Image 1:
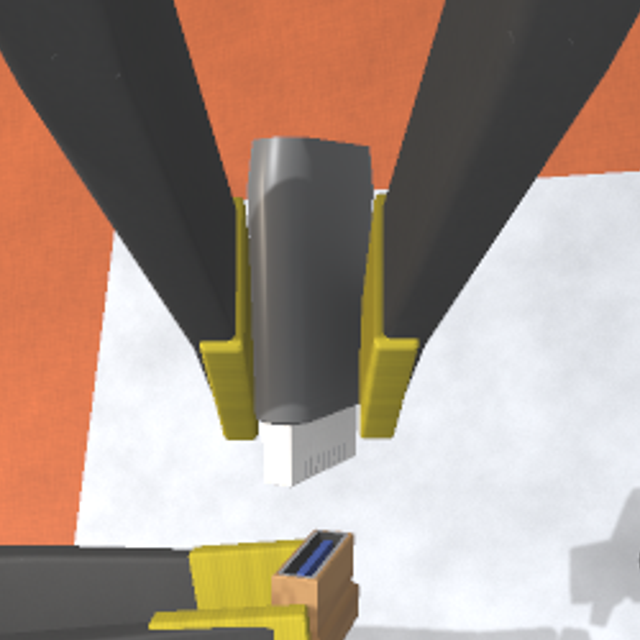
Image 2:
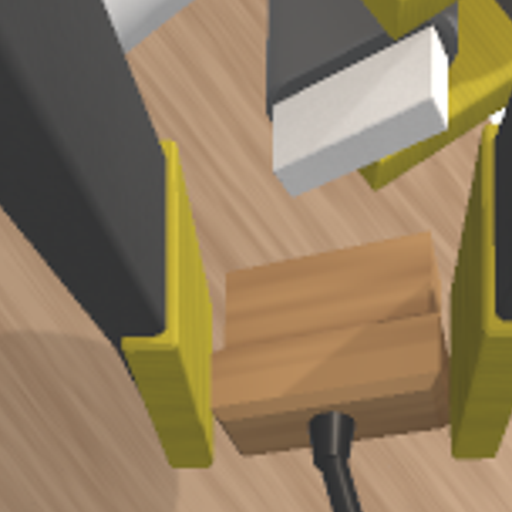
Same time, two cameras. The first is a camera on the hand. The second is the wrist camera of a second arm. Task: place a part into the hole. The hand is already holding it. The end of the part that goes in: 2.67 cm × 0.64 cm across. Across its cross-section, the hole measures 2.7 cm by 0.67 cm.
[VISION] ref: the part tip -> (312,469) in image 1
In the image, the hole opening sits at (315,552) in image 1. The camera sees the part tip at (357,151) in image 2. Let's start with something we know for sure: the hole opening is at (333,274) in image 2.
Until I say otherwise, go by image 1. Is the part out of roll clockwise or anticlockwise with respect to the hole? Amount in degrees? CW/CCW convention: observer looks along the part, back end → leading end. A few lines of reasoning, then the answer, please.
Across its leading end, its midline runs from (299,467) to (325,471)
Matched to the hole, that would run from (297,467) to (326,470)
So it's rolled about 13° clockwise
=> 13° clockwise

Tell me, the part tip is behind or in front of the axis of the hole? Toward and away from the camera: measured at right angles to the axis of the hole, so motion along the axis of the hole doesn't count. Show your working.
Image 1: leading end at (312,469), hole at (315,552)
Image 2: leading end at (357,151), hole at (333,274)
Let g be the gap along the axis, d the offset away from image 1's camera, and s the offset to the right in image 1
s ≈ -0.8 mm
In image 1 it looks 16.9 mm out along the axis: 0.93 g + 0.36 d = 16.9
In image 2 it looks 3.4 mm across the axis (right is positive): -1.0 d - 0.04 s = 3.4
Solving: g = 19.5 mm, d = -3.4 mm
=> in front

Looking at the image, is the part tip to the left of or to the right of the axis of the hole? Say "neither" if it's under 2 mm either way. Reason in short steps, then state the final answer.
Leading end at (312,469), hole at (315,552)
Gap along the axis ≈ 19.4 mm
Pushed straight in, it lands at (311,558)
Its miss has a component of 3.7 px to the left
Scale that way ≈ 4.47 px/mm
Offset = 3.7 / 4.47 = 0.8 mm
=> neither

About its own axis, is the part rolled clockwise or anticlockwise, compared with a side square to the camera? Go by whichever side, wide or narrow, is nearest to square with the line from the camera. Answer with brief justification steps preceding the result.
Across its leading end, its midline runs from (299,467) to (325,471)
Square to the camera, that would run from (296,469) to (327,469)
So it's rolled about 30° clockwise
=> clockwise

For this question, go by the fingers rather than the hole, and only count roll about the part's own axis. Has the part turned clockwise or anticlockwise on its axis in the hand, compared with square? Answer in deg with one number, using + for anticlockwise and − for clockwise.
-31
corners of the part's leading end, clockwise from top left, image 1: (263,483), (330,452), (355,456), (291,487)
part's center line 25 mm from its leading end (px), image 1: (313,333)
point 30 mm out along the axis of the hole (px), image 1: (316,411)
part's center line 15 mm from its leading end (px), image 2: (358,61)
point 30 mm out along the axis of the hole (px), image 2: (336,92)
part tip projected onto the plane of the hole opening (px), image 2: (356,270)
